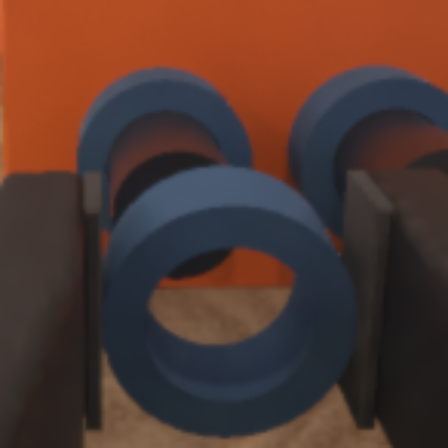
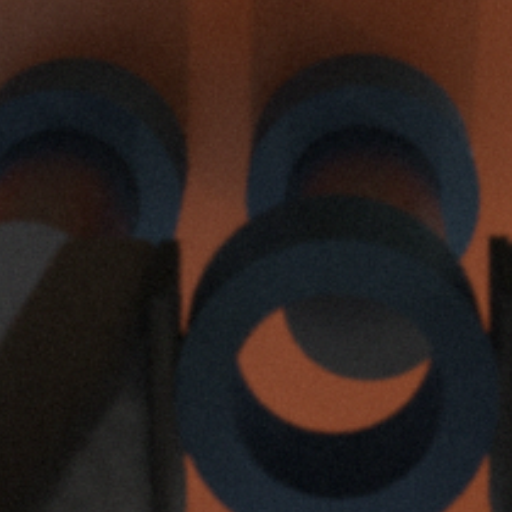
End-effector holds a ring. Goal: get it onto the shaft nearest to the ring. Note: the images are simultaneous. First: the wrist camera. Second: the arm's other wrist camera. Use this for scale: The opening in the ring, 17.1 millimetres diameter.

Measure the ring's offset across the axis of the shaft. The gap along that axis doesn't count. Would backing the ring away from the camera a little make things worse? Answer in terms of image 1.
Yes
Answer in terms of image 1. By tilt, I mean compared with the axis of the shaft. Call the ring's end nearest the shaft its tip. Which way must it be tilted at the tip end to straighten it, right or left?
left
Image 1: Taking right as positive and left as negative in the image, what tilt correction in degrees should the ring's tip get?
-2°
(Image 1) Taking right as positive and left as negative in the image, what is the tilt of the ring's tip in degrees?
2°
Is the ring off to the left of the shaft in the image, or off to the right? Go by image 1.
It's off to the right.
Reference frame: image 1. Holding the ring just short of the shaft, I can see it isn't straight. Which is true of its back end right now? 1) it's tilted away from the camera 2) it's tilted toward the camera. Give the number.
1
